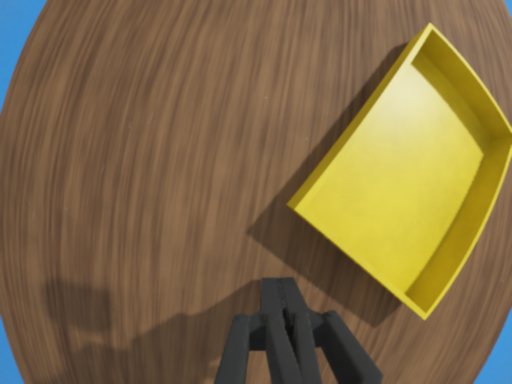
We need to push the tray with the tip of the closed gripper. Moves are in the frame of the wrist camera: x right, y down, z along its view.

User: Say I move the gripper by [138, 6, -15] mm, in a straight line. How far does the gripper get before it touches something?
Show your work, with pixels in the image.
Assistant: Path of the gripper's tip: [277, 288] to [451, 281]
Height above the table: 7 mm to 23 mm
After 57 mm, a finger hits the tray at [374, 277].
Answer: About 57 mm
